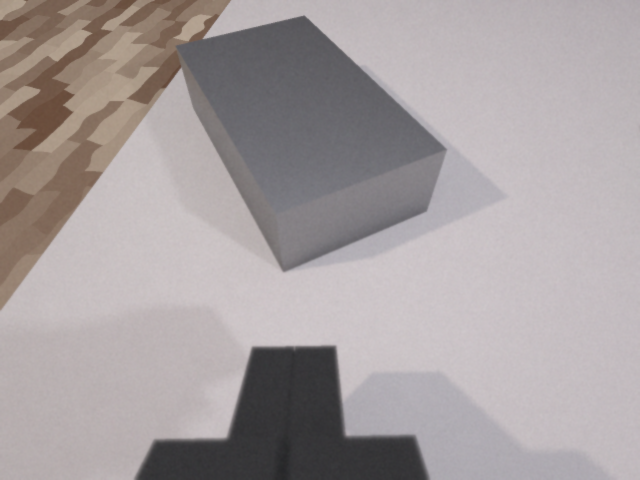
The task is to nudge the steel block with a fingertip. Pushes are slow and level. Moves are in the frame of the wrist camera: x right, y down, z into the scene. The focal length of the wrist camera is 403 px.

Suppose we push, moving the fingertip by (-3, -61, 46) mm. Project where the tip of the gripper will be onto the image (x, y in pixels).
(293, 158)

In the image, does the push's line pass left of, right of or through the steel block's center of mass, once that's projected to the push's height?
Through it

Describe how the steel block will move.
It slides along with almost no turn.
